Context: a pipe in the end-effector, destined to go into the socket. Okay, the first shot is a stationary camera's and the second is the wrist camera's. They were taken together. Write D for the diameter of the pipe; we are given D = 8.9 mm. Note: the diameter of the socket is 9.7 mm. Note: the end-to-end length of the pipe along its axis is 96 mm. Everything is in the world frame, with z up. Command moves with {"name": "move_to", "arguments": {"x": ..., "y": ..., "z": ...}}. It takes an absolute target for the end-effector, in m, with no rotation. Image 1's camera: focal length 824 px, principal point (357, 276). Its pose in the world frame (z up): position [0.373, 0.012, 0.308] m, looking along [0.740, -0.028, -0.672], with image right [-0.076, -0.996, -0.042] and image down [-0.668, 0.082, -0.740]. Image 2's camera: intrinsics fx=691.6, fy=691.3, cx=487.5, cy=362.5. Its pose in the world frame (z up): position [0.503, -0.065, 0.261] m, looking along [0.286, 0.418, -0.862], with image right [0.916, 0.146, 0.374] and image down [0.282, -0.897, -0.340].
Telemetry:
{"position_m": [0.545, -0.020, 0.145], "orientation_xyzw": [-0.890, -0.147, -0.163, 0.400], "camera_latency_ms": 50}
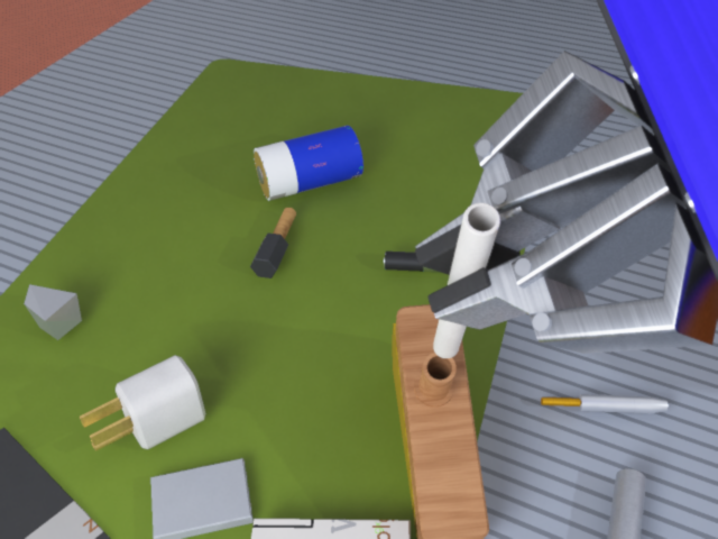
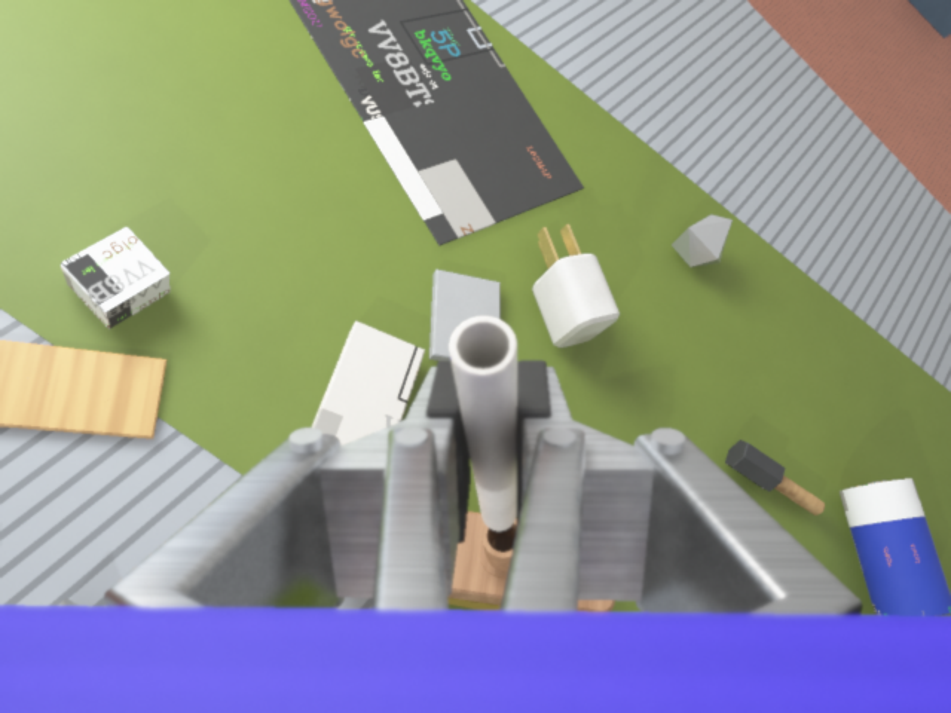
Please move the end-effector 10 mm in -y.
{"name": "move_to", "arguments": {"x": 0.545, "y": -0.030, "z": 0.145}}
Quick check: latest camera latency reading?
50 ms
